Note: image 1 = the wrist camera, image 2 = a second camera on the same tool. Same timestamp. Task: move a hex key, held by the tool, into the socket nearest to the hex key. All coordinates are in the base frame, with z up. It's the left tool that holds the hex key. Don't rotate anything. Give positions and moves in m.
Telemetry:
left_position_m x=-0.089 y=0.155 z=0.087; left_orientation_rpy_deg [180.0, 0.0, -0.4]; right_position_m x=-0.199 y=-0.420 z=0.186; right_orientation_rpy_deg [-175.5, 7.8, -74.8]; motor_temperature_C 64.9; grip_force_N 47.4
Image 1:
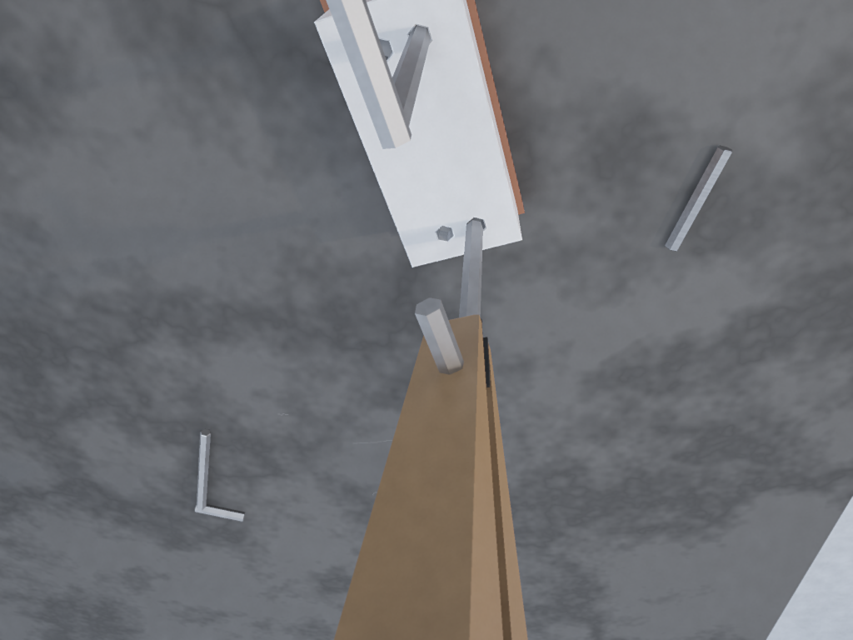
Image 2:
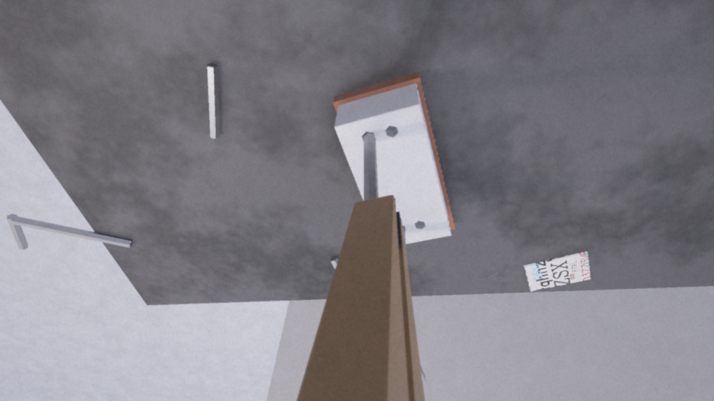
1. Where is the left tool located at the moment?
x=-0.089 y=0.155 z=0.087
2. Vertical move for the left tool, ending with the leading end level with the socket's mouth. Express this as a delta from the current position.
x=0.000 y=0.000 z=0.000
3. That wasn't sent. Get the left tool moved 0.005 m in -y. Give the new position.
x=-0.089 y=0.150 z=0.087
